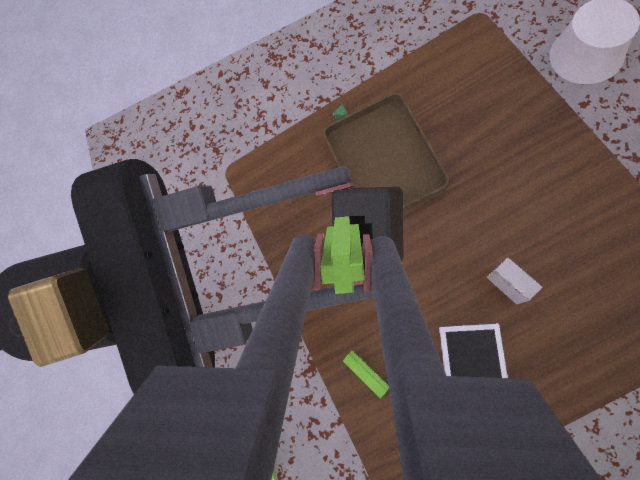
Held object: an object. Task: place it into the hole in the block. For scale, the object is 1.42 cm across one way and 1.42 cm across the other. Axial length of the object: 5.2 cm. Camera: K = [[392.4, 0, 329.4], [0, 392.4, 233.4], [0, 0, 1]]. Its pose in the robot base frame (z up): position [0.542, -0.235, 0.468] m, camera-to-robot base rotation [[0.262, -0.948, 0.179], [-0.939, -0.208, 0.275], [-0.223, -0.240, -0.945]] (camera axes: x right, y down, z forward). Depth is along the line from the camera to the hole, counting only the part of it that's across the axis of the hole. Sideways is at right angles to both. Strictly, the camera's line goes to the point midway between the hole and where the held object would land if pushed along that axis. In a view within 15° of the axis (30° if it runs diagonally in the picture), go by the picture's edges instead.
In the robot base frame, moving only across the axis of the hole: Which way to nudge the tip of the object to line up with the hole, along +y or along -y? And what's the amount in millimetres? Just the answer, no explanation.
0.5 mm -y
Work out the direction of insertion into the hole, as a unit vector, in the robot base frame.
[0.37, 0.00, -0.93]
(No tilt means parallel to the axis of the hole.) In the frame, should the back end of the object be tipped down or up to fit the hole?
up
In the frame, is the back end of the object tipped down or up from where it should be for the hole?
down
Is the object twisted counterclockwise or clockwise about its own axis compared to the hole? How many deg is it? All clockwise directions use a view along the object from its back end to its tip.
2.7° counterclockwise
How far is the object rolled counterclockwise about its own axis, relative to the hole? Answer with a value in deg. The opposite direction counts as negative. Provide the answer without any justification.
2.7
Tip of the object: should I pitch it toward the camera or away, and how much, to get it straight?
Toward, 10.0°
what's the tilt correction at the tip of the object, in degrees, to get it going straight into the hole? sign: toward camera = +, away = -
+10.0°
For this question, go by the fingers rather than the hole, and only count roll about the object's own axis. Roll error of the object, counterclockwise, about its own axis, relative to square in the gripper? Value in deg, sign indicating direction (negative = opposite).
6.9
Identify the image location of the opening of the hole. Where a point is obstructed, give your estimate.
(357, 231)
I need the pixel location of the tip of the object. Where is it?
(343, 231)
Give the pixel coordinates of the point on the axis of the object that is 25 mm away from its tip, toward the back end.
(343, 248)
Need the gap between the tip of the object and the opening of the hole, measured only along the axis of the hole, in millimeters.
26.3
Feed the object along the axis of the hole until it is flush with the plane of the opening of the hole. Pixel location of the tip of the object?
(357, 225)
